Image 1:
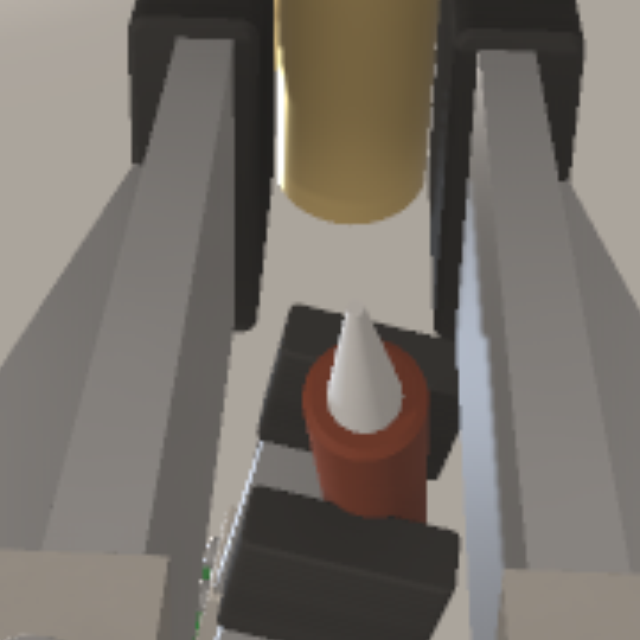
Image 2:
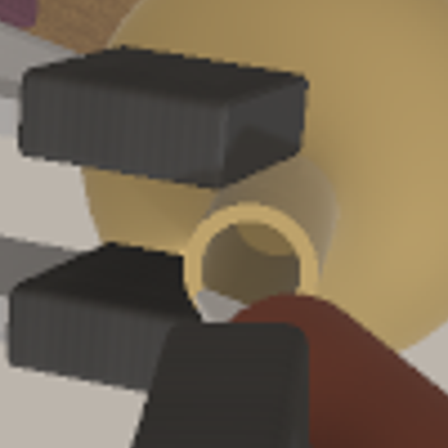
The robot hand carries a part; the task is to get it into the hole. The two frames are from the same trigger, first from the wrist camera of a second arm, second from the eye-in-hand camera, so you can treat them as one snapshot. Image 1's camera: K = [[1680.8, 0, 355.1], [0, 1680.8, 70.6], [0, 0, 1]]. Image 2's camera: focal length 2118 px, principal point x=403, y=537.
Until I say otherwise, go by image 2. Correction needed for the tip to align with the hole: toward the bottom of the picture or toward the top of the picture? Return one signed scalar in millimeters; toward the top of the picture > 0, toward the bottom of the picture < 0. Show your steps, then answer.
Tip at x=204, y=298, hole at x=250, y=271
Gap along the axis ≈ 16.3 mm
Pushed straight in, it lands at x=224, y=258
Its miss has a component of 12.5 px toward the top of the picture
Scale that way ≈ 10.09 px/mm
Offset = 12.5 / 10.09 = 1.2 mm
Answer: -1.2
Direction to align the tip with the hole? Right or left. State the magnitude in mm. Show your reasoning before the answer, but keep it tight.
Tip at x=204, y=298, hole at x=250, y=271
Gap along the axis ≈ 16.3 mm
Pushed straight in, it lands at x=224, y=258
Its miss has a component of 25.6 px left
Scale that way ≈ 10.23 px/mm
Offset = 25.6 / 10.23 = 2.5 mm
Answer: Right, 2.5 mm
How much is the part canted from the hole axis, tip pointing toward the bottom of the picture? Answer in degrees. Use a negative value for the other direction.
1
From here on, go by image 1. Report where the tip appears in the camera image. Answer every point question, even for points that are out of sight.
x=355, y=307
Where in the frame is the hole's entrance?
x=351, y=168
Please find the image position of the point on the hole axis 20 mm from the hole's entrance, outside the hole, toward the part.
x=345, y=309
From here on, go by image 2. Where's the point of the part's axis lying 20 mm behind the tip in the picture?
x=257, y=350
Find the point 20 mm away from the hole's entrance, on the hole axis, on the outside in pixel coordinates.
x=227, y=322
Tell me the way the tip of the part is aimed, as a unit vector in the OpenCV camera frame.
[-0.30, -0.32, 0.90]
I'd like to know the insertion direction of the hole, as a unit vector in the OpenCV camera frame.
[0.03, -0.34, 0.94]
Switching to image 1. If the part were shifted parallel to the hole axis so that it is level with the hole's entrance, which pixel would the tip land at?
x=361, y=191
